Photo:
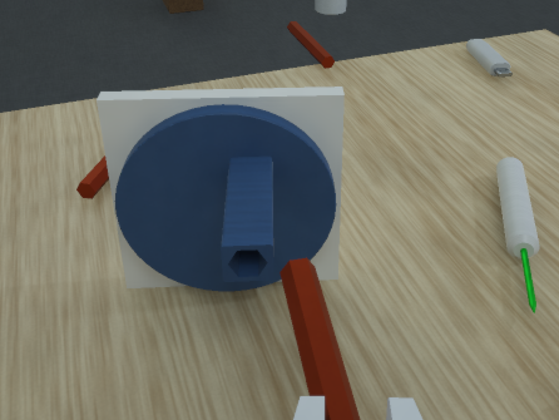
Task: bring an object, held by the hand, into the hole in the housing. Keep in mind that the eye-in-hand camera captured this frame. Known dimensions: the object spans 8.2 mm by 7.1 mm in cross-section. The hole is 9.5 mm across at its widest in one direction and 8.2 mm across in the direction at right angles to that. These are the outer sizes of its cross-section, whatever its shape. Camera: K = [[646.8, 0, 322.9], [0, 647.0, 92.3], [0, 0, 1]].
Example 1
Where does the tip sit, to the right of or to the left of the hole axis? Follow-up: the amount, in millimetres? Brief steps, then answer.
Tip at [297, 269], hole at [247, 263]
Gap along the axis ≈ 7.2 mm
Pushed straight in, it lands at [296, 248]
Its miss has a component of 48.6 px right
Scale that way ≈ 4.23 px/mm
Offset = 48.6 / 4.23 = 11.5 mm
=> 11.5 mm right

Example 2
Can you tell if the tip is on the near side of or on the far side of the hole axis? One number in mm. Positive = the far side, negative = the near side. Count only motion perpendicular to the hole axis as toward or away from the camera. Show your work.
Tip at [297, 269], hole at [247, 263]
Gap along the axis ≈ 7.2 mm
Pushed straight in, it lands at [296, 248]
Its miss has a component of 13.8 px to the near side
Scale that way ≈ 3.28 px/mm
Offset = 13.8 / 3.28 = 4.2 mm
=> -4.2

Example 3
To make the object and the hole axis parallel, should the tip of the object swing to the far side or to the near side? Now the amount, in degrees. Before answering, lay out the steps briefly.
Tip at [297, 269]
30 mm back along its center line: [330, 393]
If it were straight, that would be at [304, 382]
The difference has a component of 16.4 px to the far side
At about 3.65 px/mm, that's 16.4 / 3.65 = 4.5 mm
Its rear end leans asin(4.5 / 30) = 9° that way, so its tip points to the near side
=> 9° to the far side

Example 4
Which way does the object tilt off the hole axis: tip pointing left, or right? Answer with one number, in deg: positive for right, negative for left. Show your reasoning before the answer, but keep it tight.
Tip at [297, 269]
30 mm back along its center line: [330, 393]
If it were straight, that would be at [304, 382]
The difference has a component of 27.5 px right
At about 5.31 px/mm, that's 27.5 / 5.31 = 5.2 mm
Its rear end leans asin(5.2 / 30) = 10° that way, so its tip points left
=> -10
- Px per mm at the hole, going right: 4.2
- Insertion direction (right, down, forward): [-0.08, -0.45, 0.89]
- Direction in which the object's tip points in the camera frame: [-0.24, -0.57, 0.78]
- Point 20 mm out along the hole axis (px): [245, 328]
